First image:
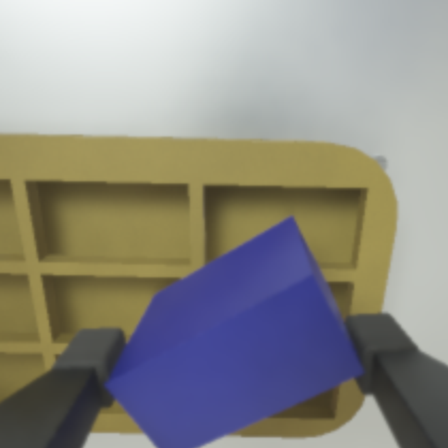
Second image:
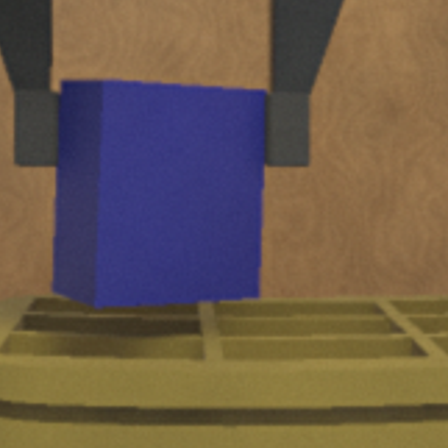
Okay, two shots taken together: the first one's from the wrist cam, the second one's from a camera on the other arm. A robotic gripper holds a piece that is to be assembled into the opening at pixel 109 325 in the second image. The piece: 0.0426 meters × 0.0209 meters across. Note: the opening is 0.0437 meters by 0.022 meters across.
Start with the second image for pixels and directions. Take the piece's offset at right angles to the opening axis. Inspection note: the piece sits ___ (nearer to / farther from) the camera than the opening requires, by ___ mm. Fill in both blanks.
Nearer to, 11.3 mm
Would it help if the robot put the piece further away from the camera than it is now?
Yes
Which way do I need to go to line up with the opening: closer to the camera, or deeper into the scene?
Deeper into the scene.
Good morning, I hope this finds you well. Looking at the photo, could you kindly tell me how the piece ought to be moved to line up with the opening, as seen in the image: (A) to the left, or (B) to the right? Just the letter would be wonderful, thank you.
A
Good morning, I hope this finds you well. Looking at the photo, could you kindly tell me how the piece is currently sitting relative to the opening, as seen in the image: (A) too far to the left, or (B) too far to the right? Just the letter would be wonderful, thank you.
B
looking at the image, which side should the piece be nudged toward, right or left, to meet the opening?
left
